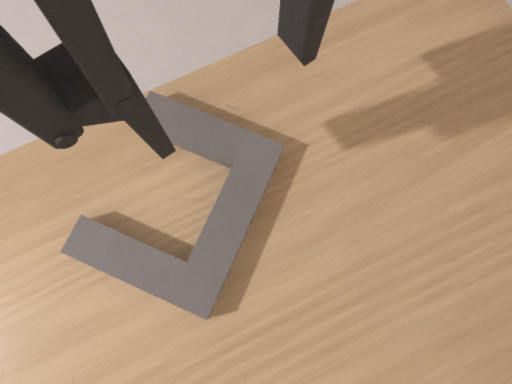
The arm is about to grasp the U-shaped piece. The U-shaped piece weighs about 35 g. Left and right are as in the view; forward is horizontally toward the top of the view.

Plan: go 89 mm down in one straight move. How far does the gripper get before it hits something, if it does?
About 61 mm
